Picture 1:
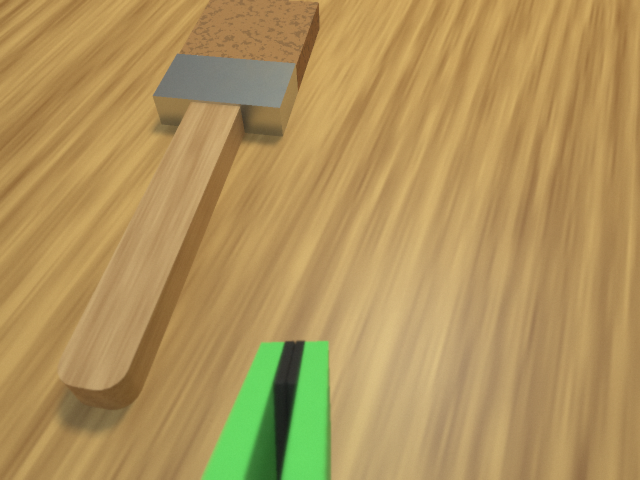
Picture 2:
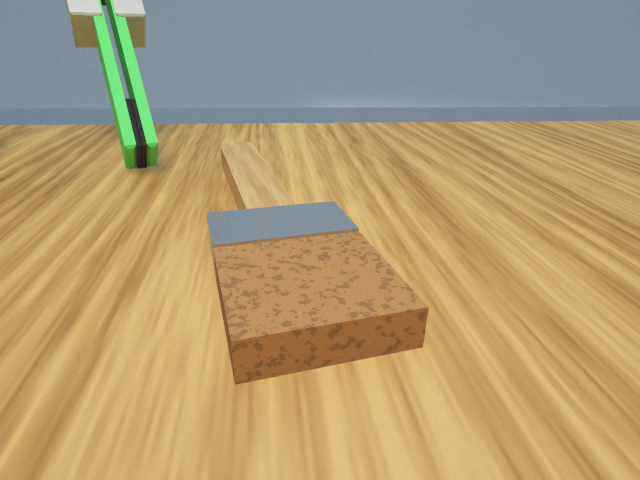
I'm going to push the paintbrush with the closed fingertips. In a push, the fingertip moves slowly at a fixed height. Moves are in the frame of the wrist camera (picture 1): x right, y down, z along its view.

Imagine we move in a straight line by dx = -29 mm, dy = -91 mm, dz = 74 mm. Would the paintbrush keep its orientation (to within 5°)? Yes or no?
Yes

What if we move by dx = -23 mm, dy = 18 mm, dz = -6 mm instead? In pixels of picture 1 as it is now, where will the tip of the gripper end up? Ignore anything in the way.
(197, 471)
